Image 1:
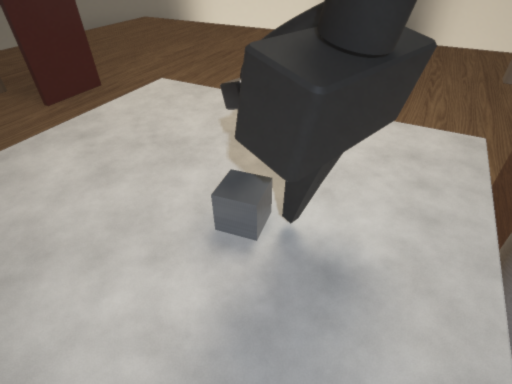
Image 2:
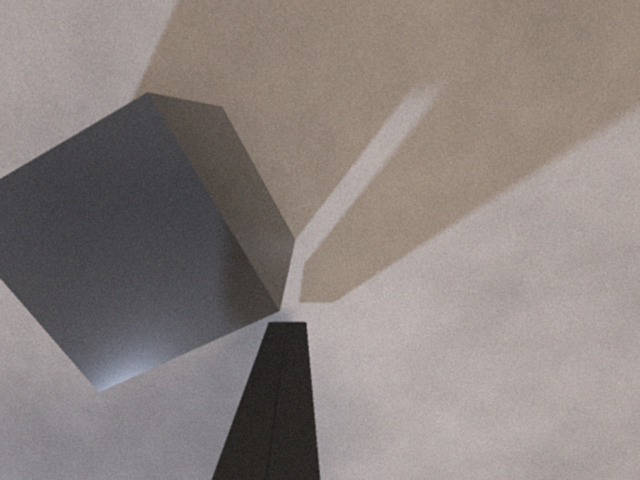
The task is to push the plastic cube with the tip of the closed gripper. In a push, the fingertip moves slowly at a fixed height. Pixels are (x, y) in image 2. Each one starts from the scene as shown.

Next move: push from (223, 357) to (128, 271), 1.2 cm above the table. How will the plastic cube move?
It slides, and turns clockwise by about 35° (seen from above).

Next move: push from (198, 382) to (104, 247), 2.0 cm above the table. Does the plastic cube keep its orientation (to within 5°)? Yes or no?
No

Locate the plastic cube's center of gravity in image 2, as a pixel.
(168, 230)

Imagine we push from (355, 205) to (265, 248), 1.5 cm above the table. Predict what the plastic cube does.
It slides, and turns clockwise by about 20° (seen from above).

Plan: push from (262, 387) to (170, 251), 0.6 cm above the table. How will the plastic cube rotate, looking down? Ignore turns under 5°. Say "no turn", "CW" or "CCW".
CW

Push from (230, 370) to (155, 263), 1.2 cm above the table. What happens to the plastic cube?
It slides, and turns clockwise by about 30° (seen from above).

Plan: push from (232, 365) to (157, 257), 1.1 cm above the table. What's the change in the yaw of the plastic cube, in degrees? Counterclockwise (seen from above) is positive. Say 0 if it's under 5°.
-29
